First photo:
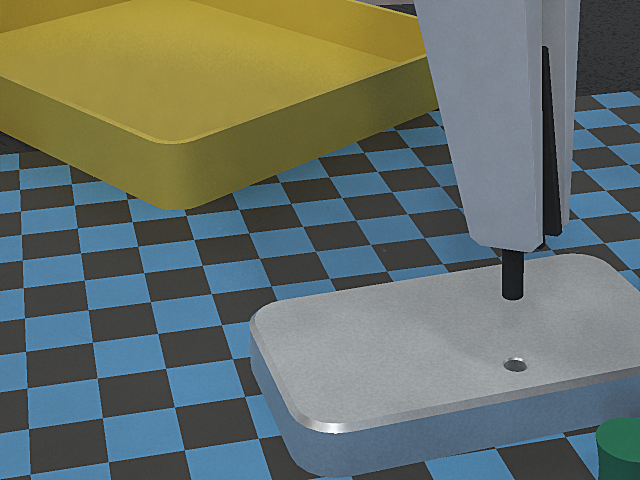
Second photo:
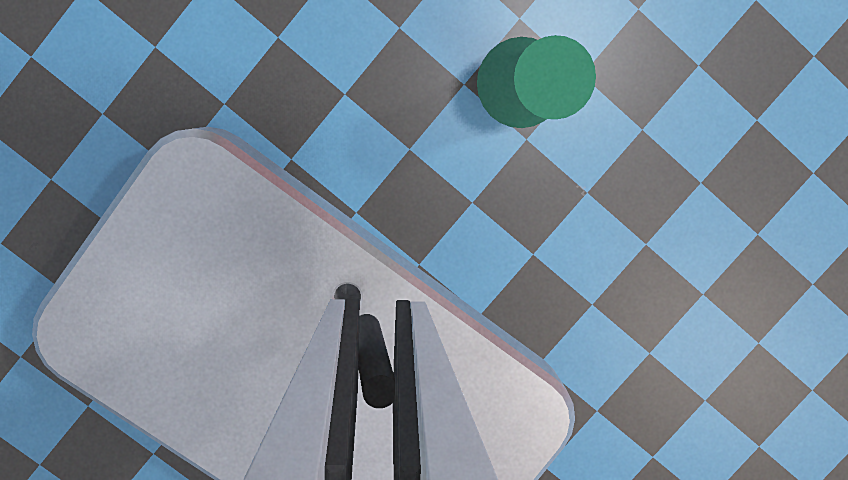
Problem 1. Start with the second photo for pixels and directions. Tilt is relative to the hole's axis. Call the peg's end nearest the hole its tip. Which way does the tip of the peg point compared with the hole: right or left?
Left
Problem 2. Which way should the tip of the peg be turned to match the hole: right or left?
Right
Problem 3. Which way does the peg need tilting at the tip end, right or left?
Right
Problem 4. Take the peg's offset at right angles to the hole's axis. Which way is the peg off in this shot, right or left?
It's off to the right.
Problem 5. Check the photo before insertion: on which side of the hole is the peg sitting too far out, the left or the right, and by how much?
The right, 4.0 mm
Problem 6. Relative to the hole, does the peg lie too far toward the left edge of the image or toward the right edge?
It lies too far toward the right edge.
